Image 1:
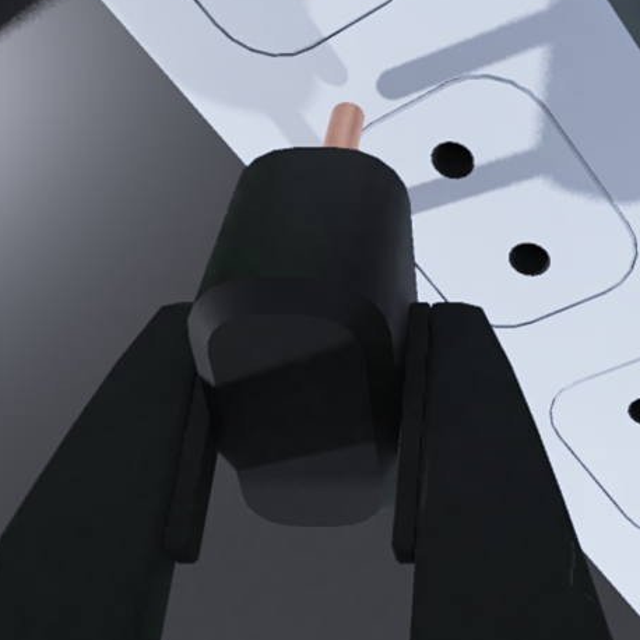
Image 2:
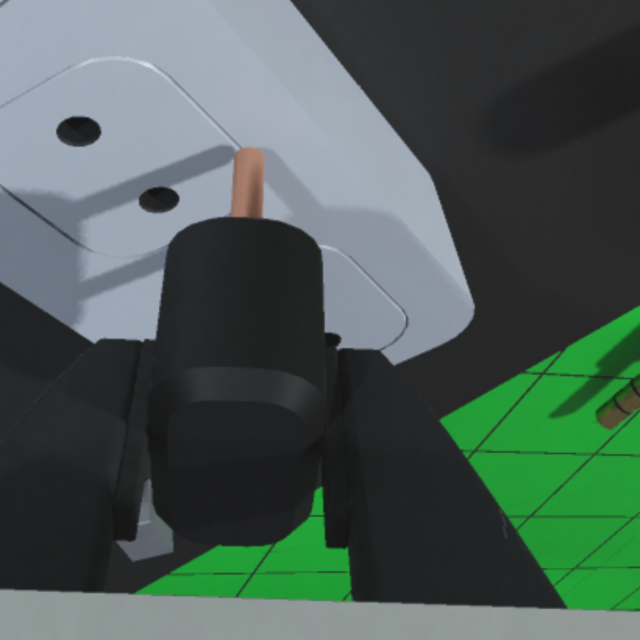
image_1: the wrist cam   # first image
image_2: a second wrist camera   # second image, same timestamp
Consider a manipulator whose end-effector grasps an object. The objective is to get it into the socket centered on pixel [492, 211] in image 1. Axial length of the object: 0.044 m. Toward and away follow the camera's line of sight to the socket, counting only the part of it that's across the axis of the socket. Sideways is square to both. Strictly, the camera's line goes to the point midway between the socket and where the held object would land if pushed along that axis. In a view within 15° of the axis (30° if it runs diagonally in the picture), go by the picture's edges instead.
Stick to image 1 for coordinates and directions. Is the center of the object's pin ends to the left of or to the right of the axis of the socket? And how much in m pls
0.0194 m left
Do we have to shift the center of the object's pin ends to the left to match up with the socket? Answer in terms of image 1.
No
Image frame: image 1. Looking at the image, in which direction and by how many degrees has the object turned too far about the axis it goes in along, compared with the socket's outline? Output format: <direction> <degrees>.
clockwise 34
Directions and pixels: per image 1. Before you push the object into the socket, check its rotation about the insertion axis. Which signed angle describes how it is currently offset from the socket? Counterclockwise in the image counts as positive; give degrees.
-34°
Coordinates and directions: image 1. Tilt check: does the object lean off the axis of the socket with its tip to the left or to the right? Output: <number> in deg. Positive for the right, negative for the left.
-9
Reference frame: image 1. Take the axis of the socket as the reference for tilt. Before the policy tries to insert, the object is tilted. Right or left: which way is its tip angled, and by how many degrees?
Left, 9 degrees
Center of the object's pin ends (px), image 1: (355, 172)
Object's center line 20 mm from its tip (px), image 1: (333, 271)
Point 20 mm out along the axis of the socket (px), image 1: (462, 305)
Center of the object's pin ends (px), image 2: (247, 201)
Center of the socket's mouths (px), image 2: (120, 167)
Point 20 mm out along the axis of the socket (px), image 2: (125, 281)
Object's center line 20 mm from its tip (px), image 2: (242, 311)
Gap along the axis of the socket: 0.0028 m
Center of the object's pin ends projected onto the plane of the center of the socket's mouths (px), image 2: (245, 187)
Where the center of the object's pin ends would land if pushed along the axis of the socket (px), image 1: (360, 161)
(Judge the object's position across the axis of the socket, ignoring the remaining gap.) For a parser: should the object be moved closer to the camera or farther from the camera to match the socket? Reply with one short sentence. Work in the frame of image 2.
It should be moved closer to the camera.
